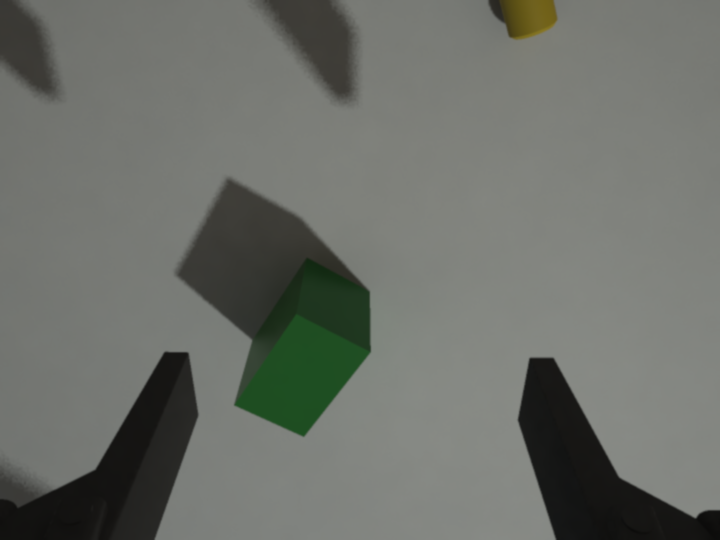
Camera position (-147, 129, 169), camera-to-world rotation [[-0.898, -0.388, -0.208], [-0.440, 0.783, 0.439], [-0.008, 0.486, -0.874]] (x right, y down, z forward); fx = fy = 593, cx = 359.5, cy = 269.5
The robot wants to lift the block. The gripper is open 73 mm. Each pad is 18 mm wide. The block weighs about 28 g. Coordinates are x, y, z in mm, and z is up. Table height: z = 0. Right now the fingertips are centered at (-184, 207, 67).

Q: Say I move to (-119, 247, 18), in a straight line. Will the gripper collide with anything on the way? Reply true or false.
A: true
